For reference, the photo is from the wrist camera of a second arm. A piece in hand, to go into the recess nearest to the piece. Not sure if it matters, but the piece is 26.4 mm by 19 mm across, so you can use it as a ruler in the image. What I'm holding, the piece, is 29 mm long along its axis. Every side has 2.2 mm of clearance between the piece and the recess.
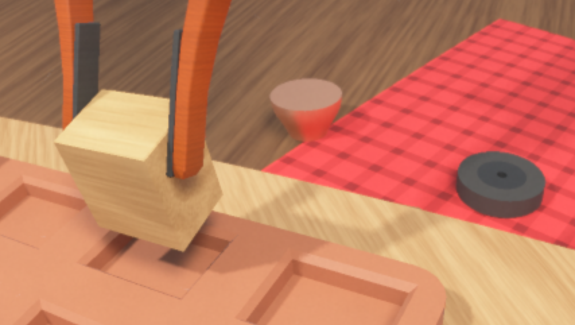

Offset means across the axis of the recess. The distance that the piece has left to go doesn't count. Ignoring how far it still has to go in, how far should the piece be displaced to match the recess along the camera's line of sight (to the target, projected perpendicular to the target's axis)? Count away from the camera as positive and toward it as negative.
+1.4 mm
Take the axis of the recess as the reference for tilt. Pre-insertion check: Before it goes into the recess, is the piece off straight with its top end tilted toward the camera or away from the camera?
Its top end is tilted 8° toward the camera.
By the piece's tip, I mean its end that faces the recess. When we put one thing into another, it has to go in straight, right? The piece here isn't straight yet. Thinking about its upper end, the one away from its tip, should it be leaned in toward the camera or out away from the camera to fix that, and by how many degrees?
Out away from the camera, 8 degrees.
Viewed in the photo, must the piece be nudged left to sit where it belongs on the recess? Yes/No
Yes
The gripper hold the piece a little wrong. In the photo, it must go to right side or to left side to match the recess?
Left side
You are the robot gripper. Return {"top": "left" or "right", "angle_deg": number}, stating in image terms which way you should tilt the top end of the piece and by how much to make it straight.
{"top": "right", "angle_deg": 9}
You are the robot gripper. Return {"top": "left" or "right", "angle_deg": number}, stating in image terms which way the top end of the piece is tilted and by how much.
{"top": "left", "angle_deg": 9}
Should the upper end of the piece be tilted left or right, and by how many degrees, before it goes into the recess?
Right, 9 degrees
